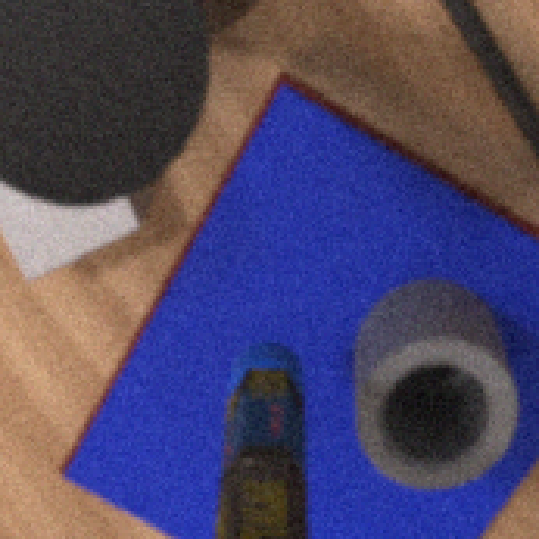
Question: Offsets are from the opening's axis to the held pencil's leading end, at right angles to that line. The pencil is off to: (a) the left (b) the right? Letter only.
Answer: a
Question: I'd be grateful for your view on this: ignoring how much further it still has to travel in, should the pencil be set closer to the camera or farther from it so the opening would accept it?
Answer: farther
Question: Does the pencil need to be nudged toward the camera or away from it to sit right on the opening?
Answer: Away from it
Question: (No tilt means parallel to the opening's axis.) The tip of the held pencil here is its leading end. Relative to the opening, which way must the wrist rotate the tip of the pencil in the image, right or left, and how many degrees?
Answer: Right, 2.0 degrees
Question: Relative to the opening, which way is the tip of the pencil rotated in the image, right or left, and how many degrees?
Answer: Left, 2.0 degrees
